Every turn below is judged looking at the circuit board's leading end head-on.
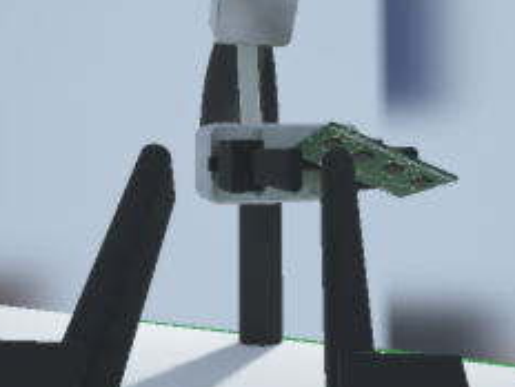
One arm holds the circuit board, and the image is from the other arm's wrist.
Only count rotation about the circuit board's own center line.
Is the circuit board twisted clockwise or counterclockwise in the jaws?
clockwise
